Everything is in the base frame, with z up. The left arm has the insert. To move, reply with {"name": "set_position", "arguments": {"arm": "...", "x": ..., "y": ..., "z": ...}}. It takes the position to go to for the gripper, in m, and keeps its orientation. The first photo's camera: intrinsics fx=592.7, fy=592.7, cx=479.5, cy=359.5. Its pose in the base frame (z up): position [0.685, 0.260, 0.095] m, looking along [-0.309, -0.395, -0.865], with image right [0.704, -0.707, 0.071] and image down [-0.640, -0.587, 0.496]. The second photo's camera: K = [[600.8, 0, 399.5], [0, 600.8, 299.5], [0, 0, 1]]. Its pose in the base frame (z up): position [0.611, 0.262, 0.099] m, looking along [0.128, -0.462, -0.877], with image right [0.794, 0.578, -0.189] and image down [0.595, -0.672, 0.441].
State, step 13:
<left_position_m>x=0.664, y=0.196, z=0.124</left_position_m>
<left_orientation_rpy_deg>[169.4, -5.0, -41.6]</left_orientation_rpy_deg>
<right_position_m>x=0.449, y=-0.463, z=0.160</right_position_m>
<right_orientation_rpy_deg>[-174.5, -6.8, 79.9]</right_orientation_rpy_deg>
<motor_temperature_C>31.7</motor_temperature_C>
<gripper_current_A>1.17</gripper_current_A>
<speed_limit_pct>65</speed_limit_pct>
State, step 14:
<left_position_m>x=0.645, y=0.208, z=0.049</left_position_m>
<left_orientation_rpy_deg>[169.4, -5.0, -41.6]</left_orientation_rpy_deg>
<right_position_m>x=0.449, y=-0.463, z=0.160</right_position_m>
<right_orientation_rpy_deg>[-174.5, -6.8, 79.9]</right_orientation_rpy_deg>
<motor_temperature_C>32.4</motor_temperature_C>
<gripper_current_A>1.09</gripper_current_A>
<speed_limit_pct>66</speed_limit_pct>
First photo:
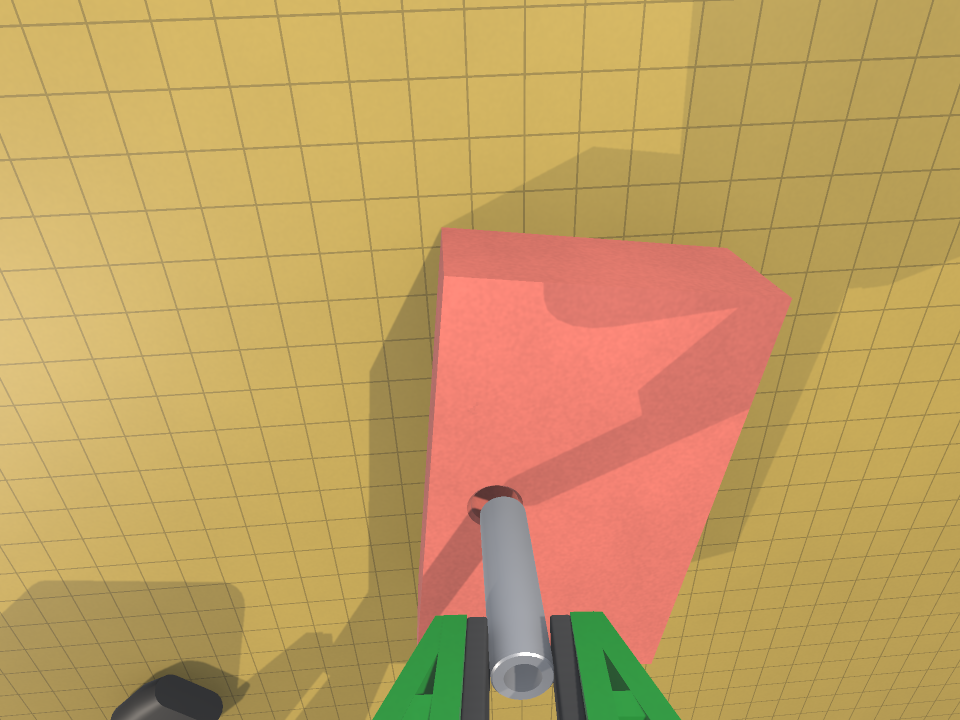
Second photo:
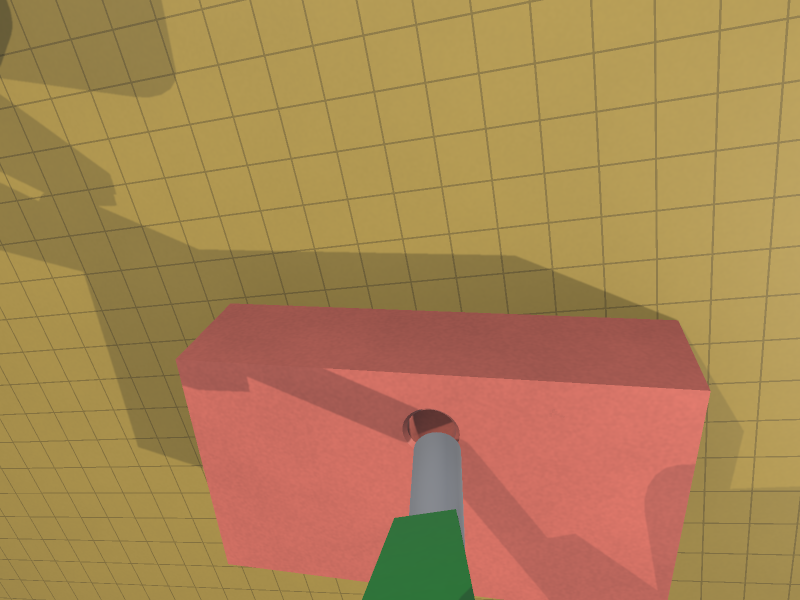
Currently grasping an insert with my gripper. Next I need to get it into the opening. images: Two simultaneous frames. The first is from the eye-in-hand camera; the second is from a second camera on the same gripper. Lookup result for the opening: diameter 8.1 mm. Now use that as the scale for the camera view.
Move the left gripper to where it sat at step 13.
{"name": "set_position", "arguments": {"arm": "left", "x": 0.664, "y": 0.196, "z": 0.124}}
